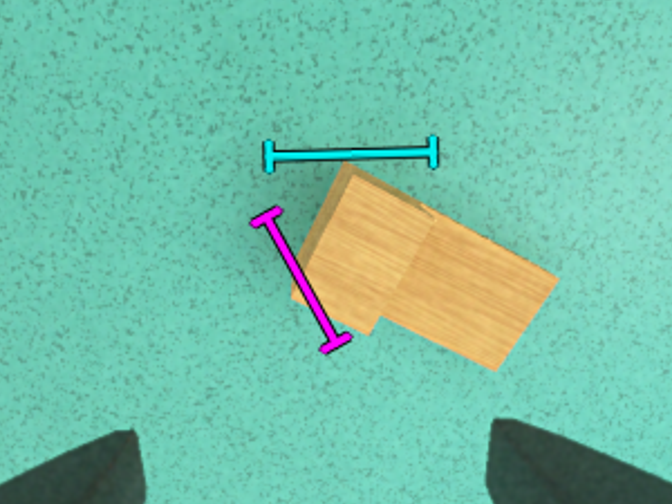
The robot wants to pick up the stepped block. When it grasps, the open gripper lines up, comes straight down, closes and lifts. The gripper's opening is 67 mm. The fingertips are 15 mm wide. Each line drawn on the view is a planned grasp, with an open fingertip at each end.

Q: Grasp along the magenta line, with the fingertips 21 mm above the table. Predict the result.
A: It slips out as the fingers close.
